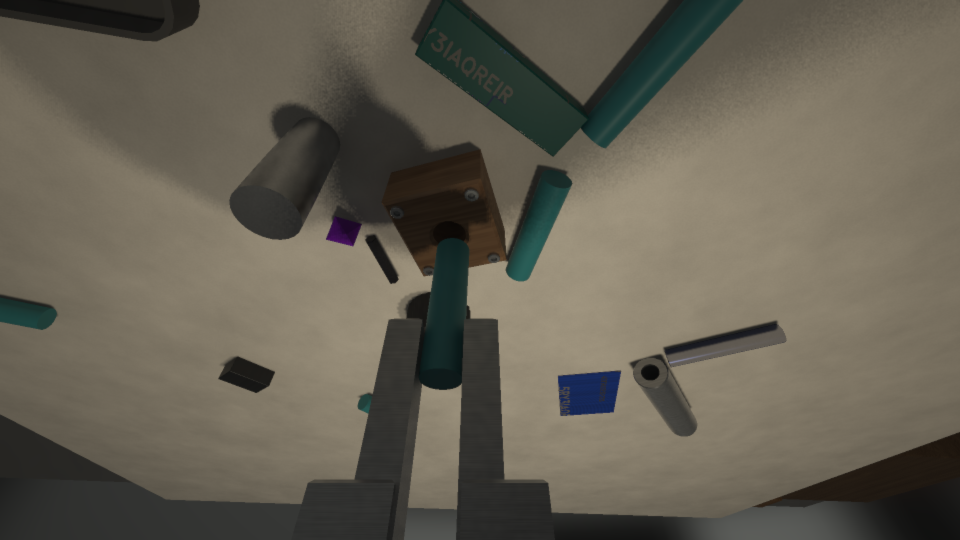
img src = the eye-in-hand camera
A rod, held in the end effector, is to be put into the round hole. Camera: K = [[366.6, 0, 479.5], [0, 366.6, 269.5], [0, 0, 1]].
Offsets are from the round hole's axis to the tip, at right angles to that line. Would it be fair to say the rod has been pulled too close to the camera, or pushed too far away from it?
pushed
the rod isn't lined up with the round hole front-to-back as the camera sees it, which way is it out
back, away from the camera
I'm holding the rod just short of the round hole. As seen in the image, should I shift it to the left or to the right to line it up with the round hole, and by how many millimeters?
To the left, 2.4 mm
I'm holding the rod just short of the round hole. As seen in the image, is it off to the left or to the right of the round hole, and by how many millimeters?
To the right, 2.4 mm
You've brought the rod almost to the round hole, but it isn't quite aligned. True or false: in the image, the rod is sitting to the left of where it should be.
False
